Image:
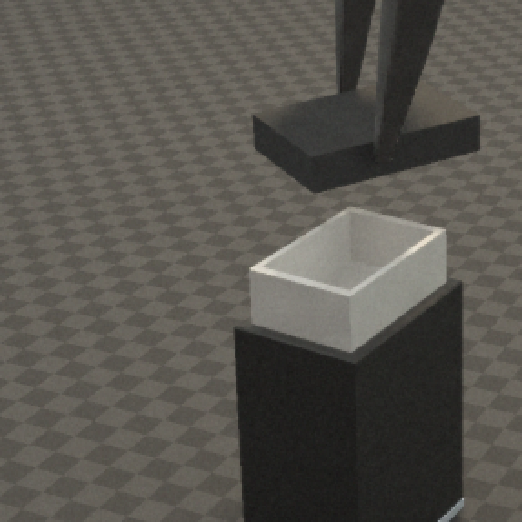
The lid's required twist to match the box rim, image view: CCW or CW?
CCW
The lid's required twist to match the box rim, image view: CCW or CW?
CCW
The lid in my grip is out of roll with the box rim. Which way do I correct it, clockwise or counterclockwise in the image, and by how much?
Counterclockwise, by 28°.
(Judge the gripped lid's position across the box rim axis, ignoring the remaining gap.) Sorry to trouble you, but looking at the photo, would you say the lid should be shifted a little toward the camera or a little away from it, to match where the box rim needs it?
toward
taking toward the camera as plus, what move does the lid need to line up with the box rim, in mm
+33 mm
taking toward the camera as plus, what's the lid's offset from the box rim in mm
-33 mm
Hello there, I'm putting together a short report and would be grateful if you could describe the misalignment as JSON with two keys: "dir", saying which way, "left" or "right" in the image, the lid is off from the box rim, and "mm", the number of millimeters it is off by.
{"dir": "right", "mm": 6}
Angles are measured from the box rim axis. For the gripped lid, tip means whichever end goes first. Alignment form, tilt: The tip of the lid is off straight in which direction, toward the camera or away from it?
The tip is off straight by 2° away from the camera.
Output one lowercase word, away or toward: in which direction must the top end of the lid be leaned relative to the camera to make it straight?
away
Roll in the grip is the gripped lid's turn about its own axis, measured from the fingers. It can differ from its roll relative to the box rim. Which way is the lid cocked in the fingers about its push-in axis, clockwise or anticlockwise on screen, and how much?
anticlockwise, 15°
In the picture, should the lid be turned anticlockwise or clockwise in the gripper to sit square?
clockwise
